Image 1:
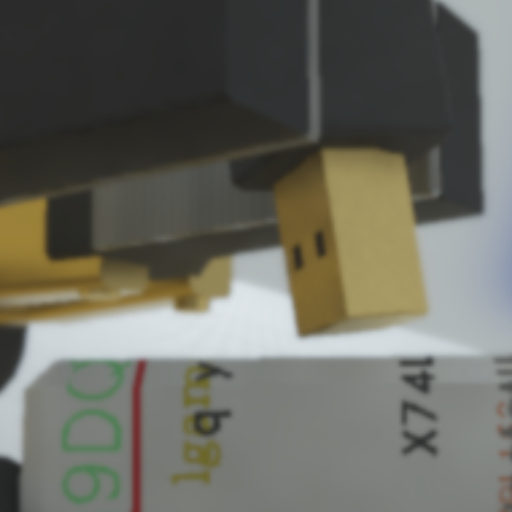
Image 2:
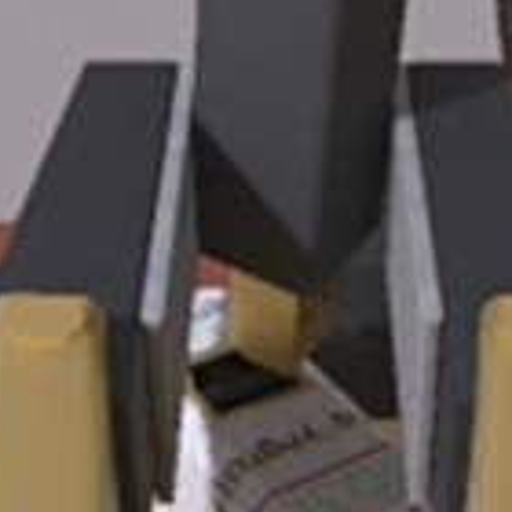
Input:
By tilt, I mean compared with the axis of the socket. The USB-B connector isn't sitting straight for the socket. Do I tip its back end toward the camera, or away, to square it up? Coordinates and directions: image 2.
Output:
Away
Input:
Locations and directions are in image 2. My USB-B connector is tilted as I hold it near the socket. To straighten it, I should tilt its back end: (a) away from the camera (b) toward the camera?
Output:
a
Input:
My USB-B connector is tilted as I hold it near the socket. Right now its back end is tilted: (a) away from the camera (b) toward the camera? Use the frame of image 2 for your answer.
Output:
b
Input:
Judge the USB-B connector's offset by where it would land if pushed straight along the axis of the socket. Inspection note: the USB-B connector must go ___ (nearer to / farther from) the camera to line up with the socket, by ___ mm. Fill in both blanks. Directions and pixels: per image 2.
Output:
Nearer to, 3.1 mm
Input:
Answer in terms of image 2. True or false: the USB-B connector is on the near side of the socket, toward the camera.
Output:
False
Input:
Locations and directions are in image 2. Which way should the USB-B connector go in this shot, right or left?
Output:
It should go left.
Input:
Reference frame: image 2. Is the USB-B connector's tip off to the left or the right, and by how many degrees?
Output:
The left, 4°
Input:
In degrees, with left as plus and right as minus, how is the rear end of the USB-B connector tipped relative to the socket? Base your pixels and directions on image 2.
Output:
-4°
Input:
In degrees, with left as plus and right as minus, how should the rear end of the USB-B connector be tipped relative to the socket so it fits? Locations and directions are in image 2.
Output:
+4°
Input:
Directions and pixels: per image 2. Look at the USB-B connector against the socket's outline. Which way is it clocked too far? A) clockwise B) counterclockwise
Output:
B
